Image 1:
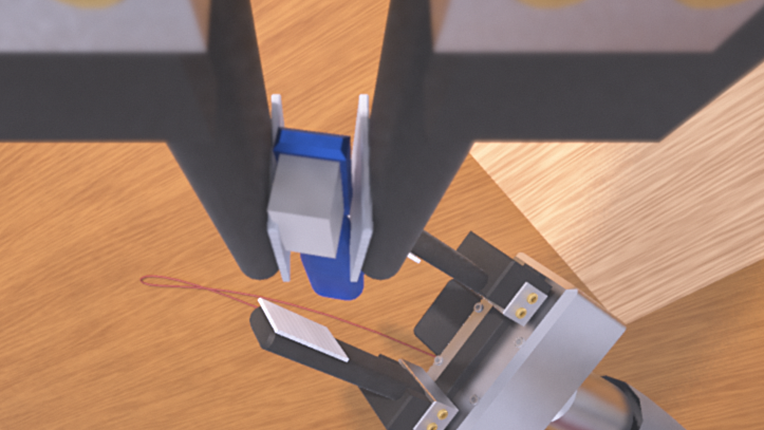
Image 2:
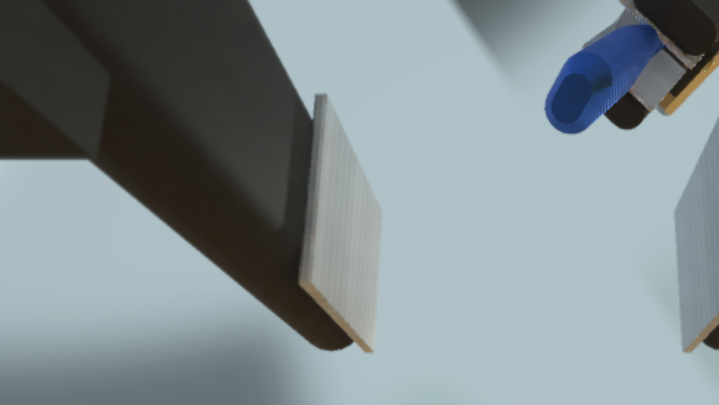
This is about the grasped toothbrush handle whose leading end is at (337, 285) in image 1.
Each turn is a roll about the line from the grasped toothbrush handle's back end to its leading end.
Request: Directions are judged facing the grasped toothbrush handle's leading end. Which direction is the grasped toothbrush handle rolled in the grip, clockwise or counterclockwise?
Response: counterclockwise

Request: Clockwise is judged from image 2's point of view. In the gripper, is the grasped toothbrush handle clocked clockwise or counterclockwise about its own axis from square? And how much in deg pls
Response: counterclockwise, 10.4 degrees

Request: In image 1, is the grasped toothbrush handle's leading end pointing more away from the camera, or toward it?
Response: away
